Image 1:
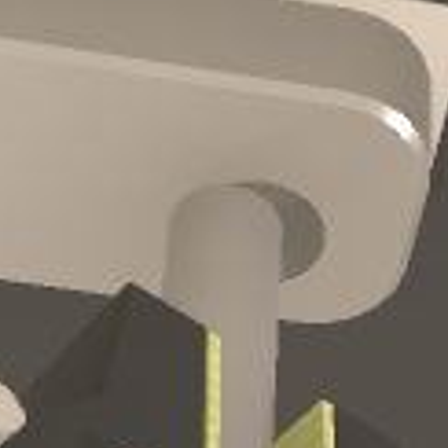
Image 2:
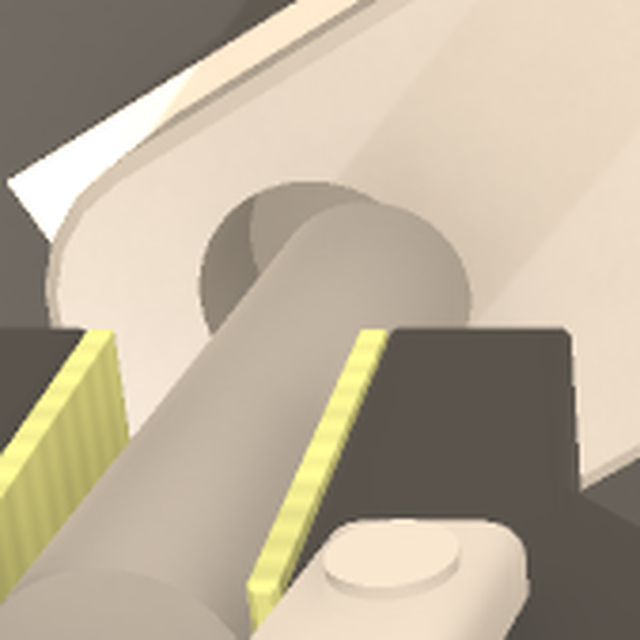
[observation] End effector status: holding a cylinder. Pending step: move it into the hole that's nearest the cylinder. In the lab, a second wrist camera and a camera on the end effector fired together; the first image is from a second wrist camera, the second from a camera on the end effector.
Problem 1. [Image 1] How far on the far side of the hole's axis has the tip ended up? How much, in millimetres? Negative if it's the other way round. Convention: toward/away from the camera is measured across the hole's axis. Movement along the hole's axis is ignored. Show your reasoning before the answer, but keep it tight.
Image 1: tip at (225, 229), hole at (257, 234)
Image 2: tip at (372, 295), hole at (317, 295)
Let g be the gap along the axis, d the offset away from image 1's camera, and s the offset to the right in image 1
s ≈ -3.1 mm
In image 1 it looks -0.1 mm out along the axis: 0.68 g + 0.74 d + 0.01 s = -0.1
In image 2 it looks 2.4 mm across the axis (right is positive): -0.95 d - 0.31 s = 2.4
Solving: g = 1.5 mm, d = -1.5 mm
So: -1.5
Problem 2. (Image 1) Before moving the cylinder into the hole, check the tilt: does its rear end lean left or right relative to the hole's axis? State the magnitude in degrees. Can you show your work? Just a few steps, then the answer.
Tip at (225, 229)
10 mm back along its center line: (219, 303)
If it were straight, that would be at (216, 304)
The difference has a component of 2.7 px right
At about 10.99 px/mm, that's 2.7 / 10.99 = 0.2 mm
Its rear end leans asin(0.2 / 10) = 1° that way, so its tip points left
So: 1° right
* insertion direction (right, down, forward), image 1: [0.06, -0.79, 0.62]
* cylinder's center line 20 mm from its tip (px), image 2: (285, 433)
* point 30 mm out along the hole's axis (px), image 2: (166, 498)
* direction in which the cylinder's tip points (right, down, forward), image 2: [0.01, -0.35, 0.94]
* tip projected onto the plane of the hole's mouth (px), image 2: (378, 288)
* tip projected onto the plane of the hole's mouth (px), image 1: (226, 219)
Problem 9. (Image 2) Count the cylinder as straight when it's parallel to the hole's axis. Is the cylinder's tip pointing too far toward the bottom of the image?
No
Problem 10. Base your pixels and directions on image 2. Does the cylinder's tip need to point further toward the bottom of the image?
Yes
